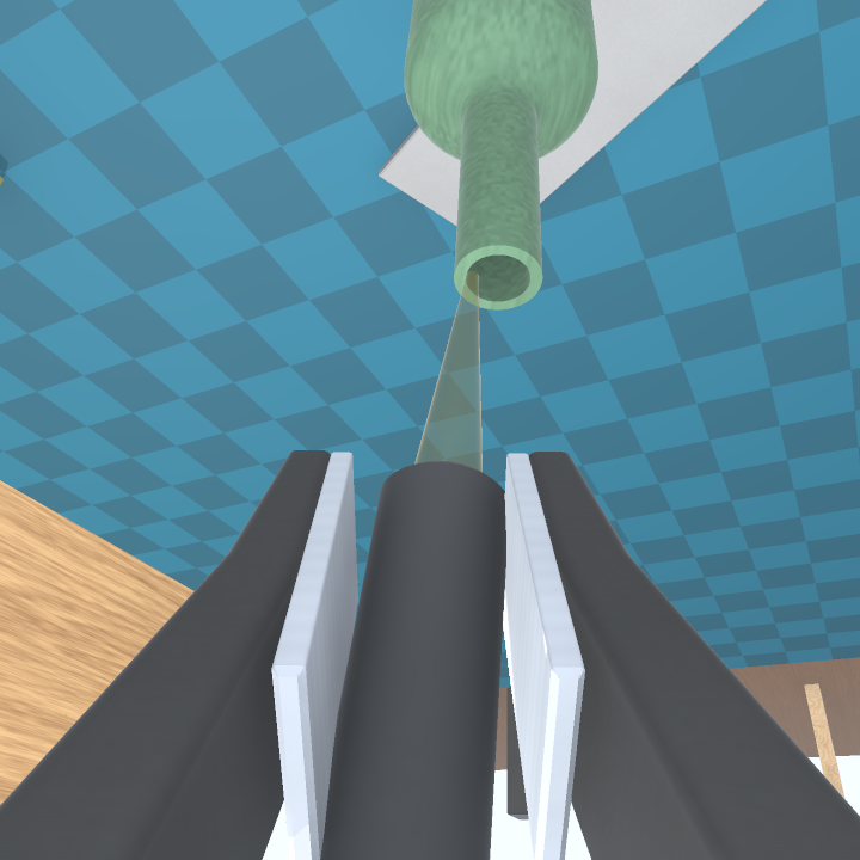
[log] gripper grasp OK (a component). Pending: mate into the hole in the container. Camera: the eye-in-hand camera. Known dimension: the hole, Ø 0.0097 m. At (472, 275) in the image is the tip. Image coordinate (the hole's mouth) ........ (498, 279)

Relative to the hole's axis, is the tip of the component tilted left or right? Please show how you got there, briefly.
Tip at (472, 275)
50 mm back along its center line: (434, 582)
If it were straight, that would be at (460, 607)
The difference has a component of 24.4 px left
At about 9.64 px/mm, that's 24.4 / 9.64 = 2.5 mm
Its rear end leans asin(2.5 / 50) = 3° that way, so its tip points right
=> Right
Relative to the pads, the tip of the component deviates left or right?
Right
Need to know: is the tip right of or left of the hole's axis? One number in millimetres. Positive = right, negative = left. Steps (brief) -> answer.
Tip at (472, 275), hole at (498, 279)
Gap along the axis ≈ 4.5 mm
Pushed straight in, it lands at (473, 254)
Its miss has a component of 25.5 px left
Scale that way ≈ 6.73 px/mm
Offset = 25.5 / 6.73 = 3.8 mm
=> -3.8
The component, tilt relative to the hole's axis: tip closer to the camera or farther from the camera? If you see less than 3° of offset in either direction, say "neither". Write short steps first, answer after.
Tip at (472, 275)
50 mm back along its center line: (434, 582)
If it were straight, that would be at (460, 607)
The difference has a component of 21.4 px closer to the camera
At about 3.82 px/mm, that's 21.4 / 3.82 = 5.6 mm
Its rear end leans asin(5.6 / 50) = 6° that way, so its tip points farther from the camera
=> Farther
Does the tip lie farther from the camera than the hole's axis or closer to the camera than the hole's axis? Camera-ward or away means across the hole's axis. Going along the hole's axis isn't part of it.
Closer
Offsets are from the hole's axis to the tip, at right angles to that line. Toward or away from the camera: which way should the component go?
Away from the camera
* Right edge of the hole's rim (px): (530, 279)
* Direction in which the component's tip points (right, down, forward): [0.11, -0.75, 0.65]
